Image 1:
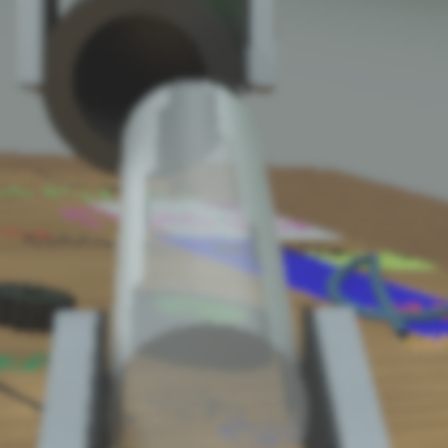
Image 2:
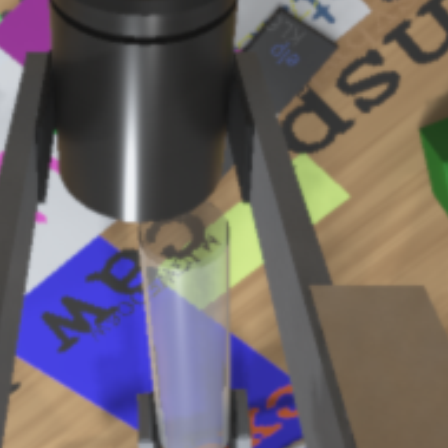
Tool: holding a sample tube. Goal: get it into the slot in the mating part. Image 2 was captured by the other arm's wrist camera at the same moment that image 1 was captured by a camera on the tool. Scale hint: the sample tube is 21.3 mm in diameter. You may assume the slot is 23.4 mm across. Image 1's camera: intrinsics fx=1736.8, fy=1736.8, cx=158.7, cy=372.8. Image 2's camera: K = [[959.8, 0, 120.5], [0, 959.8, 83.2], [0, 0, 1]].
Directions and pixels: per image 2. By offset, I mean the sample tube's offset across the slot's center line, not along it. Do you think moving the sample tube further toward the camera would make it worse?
No

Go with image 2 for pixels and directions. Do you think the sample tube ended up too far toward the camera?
No

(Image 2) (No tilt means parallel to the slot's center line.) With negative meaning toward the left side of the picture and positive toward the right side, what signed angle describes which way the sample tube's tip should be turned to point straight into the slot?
+4°

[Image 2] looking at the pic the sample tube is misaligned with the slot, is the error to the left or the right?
to the right

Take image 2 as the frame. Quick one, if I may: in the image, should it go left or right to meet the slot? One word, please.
left

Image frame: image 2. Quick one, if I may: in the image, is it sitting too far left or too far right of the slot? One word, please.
right

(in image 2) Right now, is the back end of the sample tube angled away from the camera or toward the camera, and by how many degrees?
Away from the camera, 4 degrees

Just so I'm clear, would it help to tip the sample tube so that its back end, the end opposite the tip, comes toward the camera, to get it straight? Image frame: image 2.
Yes

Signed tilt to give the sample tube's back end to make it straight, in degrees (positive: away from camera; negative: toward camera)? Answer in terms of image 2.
-4°
